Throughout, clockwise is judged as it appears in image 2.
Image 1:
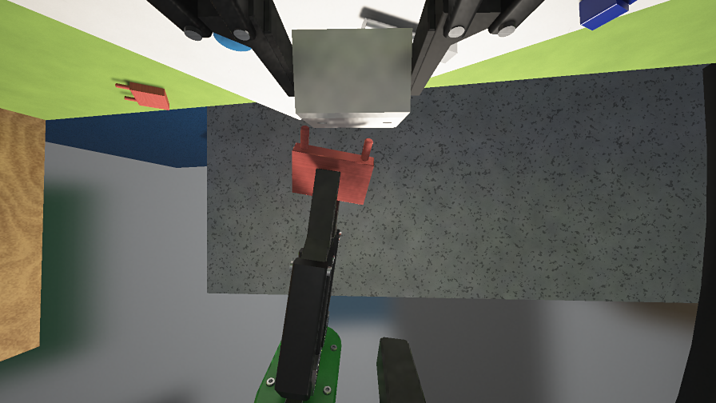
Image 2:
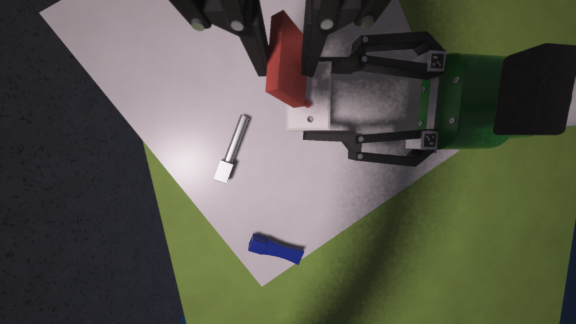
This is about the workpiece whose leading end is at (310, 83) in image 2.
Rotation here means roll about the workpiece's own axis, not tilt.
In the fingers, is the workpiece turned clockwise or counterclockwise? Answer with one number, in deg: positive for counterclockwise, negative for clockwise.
-5
